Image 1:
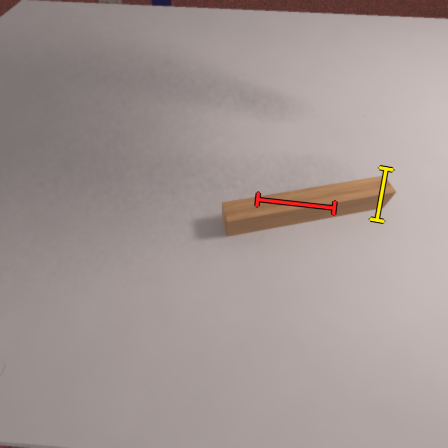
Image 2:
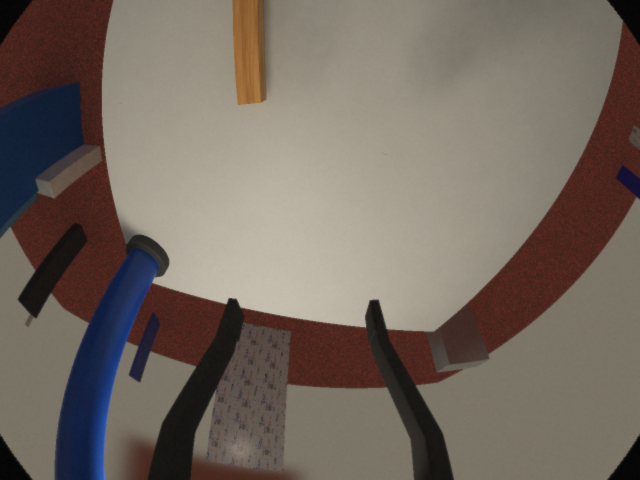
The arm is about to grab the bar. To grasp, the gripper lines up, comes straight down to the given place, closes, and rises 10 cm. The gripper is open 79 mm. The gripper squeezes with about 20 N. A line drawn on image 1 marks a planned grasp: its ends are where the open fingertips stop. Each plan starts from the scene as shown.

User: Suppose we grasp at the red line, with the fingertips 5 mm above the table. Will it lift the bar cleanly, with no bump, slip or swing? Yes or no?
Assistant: No

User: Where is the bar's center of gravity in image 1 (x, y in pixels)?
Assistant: (307, 205)

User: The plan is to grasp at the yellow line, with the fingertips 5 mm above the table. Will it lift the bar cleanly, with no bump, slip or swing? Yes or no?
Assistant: No
